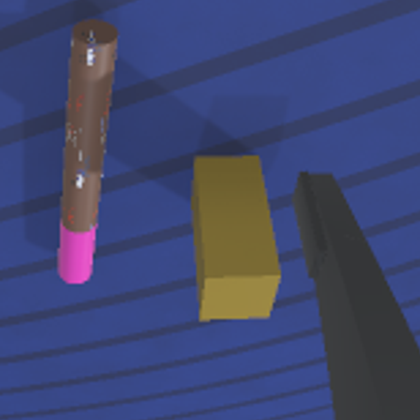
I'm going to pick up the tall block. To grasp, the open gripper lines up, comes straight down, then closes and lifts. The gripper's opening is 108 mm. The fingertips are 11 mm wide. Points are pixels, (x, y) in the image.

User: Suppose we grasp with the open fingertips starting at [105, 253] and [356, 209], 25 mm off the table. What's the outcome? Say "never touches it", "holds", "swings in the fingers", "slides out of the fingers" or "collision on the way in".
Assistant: holds
